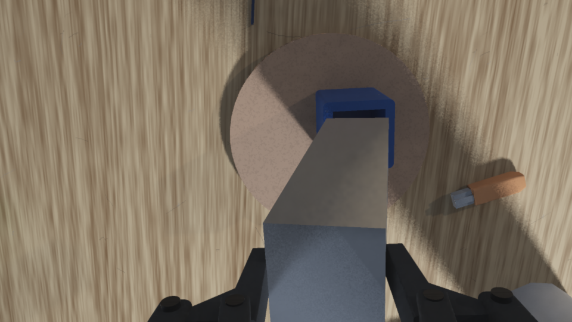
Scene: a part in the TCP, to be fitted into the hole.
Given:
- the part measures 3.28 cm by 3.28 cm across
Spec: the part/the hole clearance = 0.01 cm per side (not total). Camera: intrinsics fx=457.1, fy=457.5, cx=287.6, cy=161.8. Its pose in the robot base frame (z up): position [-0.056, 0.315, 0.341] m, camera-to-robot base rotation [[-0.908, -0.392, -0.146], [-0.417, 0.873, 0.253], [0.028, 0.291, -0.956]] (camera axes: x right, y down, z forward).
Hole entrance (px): [359, 136]
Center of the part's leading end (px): [357, 147]
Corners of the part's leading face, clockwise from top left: [326, 118], [388, 117], [388, 176], [328, 175]
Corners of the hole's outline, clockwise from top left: [332, 111], [385, 109], [384, 159], [333, 162]
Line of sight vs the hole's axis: 17°
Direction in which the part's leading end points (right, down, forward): [0.21, -0.31, 0.93]
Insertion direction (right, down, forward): [-0.03, -0.29, 0.96]
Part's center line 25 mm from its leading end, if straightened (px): [366, 160]
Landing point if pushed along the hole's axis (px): [346, 130]

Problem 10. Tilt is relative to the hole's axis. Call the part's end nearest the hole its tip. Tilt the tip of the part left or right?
Left

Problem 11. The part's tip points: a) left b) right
b

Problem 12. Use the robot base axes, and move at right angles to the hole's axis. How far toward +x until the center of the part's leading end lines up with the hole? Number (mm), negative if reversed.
-9.3

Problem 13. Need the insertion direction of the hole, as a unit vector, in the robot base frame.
[0.00, 0.00, -1.00]

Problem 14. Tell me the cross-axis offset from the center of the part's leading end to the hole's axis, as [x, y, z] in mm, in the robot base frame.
[-9.3, -0.2, 0.0]

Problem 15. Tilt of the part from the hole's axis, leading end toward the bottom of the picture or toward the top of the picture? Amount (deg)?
1° up

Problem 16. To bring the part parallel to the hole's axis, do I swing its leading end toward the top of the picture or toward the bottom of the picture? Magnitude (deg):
1° down

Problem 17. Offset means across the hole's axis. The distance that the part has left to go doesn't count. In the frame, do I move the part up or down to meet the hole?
down

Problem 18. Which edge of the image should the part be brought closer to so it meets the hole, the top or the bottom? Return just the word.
bottom
